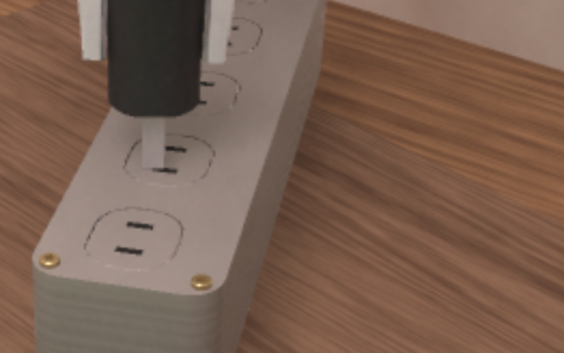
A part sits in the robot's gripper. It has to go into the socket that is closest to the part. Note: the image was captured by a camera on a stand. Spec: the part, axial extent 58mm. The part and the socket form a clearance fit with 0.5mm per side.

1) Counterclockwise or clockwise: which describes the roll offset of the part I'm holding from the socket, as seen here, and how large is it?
Counterclockwise, 13°.
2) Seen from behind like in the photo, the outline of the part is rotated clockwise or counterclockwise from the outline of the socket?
counterclockwise
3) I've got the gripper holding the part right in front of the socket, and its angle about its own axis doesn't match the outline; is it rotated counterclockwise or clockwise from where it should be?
It's rotated 13° counterclockwise from where it should be.
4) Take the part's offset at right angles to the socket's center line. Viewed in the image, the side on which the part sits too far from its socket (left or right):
Left
